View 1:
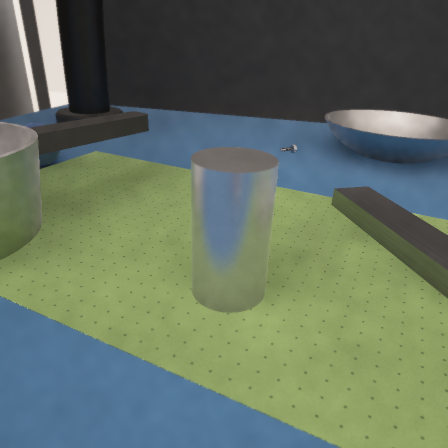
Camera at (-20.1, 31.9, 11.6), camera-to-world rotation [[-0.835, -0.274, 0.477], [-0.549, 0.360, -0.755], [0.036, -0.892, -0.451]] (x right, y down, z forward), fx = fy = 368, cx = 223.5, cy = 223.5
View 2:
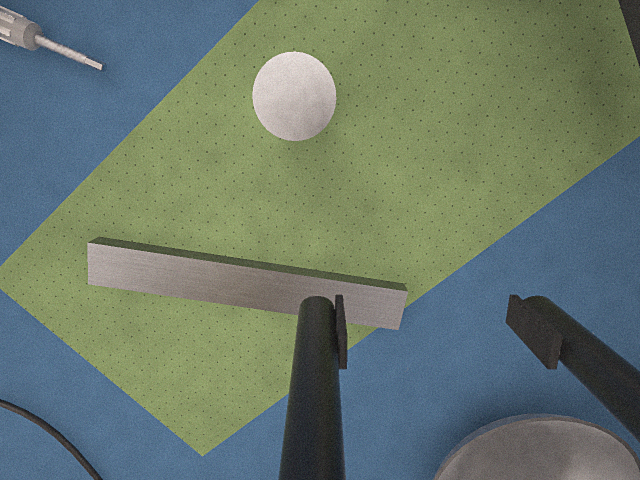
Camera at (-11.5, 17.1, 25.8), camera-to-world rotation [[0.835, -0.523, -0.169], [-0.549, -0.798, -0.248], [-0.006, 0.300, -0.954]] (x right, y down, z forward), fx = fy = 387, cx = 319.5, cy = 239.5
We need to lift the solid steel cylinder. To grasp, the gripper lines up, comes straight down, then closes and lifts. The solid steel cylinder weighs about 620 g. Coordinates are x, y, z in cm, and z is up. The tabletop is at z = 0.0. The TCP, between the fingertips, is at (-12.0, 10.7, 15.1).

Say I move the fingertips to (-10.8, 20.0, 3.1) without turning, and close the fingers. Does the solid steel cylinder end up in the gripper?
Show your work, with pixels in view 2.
Open fingertips: (258, 63) and (351, 62)
Their height above the table: 3.1 cm
Way in: clear.
The fingers overlap it by 3.9 cm from their tips.
They meet a corner or a slope.
That's too steep for friction to hold.
Answer: No.
